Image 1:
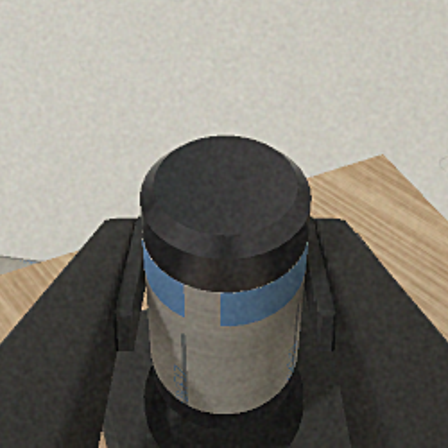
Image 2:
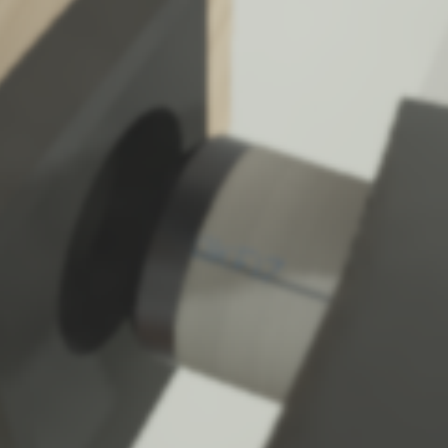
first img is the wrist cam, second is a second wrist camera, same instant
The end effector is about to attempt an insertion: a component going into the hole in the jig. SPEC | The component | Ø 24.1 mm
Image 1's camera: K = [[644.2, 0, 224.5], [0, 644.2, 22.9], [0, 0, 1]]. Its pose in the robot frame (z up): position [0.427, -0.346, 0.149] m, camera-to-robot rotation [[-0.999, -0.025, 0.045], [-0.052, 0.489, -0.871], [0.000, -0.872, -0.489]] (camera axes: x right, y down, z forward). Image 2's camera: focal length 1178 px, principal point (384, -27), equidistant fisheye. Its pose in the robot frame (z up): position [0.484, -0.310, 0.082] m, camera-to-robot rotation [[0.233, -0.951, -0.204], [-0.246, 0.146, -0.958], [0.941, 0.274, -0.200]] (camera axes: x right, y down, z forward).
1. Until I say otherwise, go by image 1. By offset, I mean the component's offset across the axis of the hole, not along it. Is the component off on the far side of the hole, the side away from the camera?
Yes

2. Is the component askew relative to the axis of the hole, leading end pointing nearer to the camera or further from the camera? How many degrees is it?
nearer, 1.0 deg
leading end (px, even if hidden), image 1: (224, 363)
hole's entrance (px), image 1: (223, 391)
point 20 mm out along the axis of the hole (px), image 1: (223, 314)
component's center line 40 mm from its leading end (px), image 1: (225, 183)
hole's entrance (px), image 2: (124, 232)
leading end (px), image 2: (170, 237)
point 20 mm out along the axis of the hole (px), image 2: (308, 299)
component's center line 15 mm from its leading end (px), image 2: (308, 286)
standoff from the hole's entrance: 4.2 mm
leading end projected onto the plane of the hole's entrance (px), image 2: (134, 224)
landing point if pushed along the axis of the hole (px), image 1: (224, 378)
